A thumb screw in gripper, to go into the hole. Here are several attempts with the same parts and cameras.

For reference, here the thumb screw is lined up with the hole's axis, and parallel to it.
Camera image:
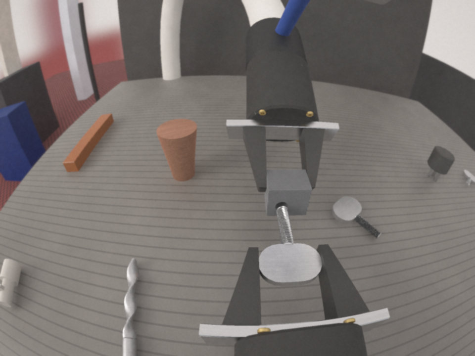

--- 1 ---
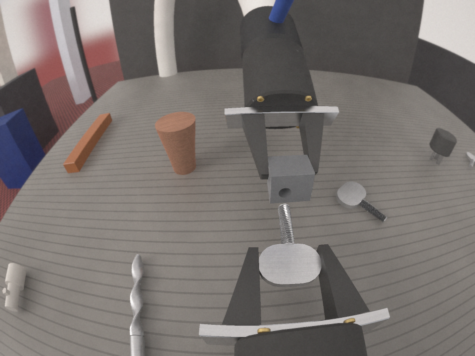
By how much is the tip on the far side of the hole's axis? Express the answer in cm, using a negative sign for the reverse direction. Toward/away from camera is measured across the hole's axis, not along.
+0.5

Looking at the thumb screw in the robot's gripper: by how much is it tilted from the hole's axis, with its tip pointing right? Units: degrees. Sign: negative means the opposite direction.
+3

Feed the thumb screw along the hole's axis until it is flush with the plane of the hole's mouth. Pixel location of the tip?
(282, 199)

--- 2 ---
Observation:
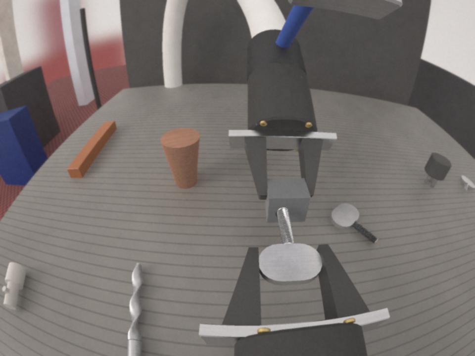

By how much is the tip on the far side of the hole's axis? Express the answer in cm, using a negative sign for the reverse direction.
-0.7

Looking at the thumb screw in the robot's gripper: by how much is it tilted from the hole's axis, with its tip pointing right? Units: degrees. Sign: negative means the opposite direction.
+1

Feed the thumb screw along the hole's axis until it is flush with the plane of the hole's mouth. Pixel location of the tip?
(281, 206)

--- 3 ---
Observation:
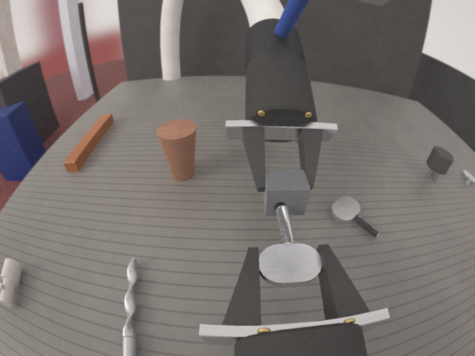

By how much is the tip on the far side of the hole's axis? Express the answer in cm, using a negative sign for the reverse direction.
-0.1

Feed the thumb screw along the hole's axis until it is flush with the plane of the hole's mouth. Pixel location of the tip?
(281, 204)

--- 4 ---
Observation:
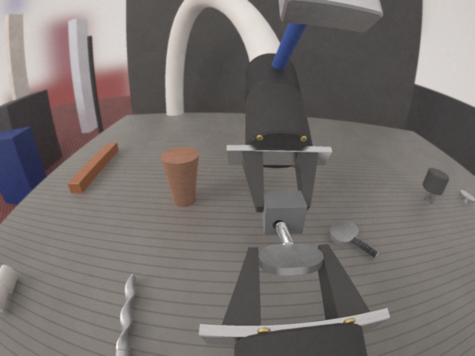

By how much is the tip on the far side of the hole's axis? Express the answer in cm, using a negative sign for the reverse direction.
+0.1

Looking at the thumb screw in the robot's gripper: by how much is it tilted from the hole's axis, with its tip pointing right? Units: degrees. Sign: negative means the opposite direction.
-3

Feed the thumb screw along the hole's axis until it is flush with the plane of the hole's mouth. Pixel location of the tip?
(280, 225)

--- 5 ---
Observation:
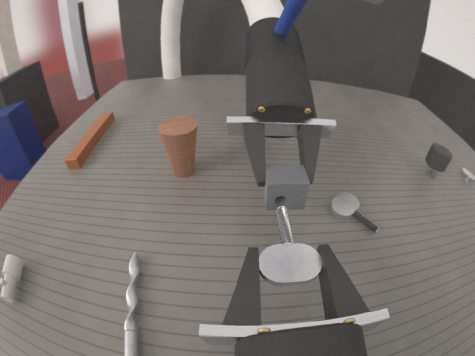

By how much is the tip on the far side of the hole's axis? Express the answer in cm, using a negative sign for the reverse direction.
0.0

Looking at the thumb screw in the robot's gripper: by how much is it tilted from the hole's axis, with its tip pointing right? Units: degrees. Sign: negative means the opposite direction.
0

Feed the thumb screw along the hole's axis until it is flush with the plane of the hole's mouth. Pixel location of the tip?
(280, 200)

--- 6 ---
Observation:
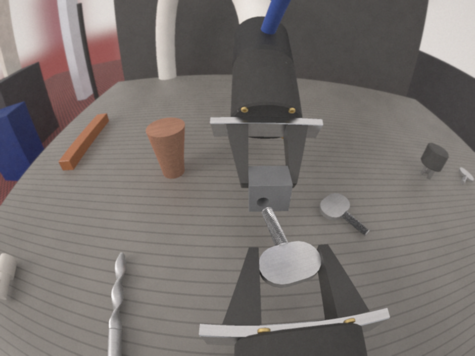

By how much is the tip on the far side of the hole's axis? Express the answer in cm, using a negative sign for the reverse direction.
+0.1

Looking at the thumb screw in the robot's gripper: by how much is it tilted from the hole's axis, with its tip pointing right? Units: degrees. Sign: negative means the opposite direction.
-14

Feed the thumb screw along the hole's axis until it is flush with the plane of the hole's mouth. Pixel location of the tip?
(266, 202)

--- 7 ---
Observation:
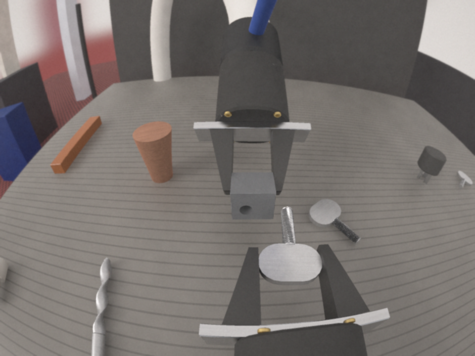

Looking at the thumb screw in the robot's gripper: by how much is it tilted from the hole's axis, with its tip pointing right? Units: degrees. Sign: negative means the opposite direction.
+4

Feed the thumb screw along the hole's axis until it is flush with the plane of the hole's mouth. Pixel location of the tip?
(286, 210)
